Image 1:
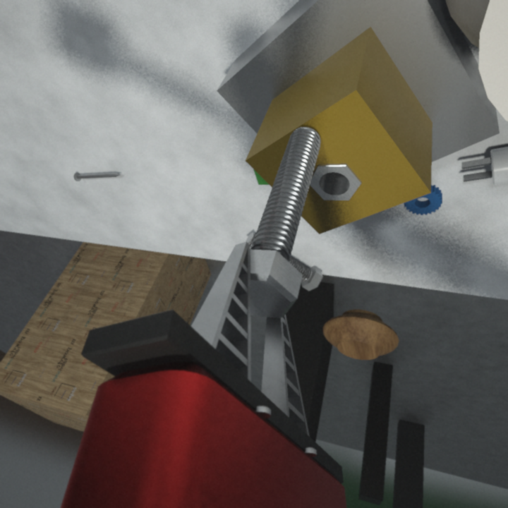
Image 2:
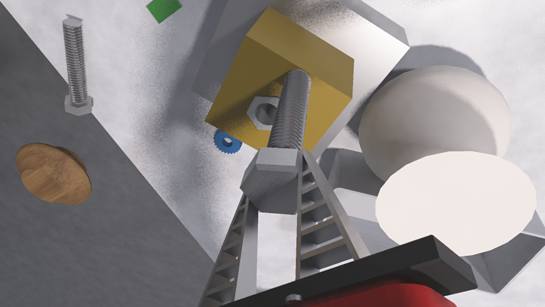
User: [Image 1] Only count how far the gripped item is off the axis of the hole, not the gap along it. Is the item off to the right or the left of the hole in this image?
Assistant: The left

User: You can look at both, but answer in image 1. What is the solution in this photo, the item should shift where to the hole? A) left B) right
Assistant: B

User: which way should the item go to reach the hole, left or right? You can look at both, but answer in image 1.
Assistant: right

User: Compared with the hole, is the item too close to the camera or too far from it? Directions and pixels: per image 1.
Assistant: Too close

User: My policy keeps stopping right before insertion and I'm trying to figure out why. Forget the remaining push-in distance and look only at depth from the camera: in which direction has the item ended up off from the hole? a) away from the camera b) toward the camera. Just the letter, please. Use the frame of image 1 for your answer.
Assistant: b

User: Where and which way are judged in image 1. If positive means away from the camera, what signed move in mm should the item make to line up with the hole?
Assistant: +24.3 mm

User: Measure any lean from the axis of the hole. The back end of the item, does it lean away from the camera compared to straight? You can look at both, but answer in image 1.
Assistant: No

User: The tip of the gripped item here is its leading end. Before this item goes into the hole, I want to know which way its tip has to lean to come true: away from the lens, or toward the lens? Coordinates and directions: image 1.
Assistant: Toward the lens
